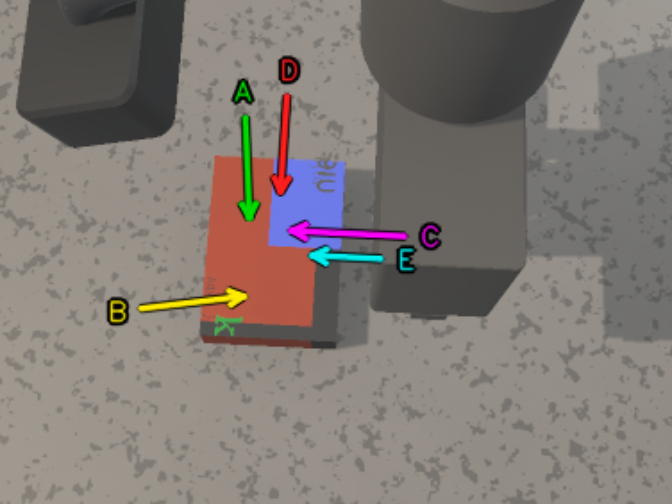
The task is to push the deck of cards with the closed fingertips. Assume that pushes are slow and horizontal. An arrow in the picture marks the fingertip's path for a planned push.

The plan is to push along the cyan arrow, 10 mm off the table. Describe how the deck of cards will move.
It slides along with almost no turn.
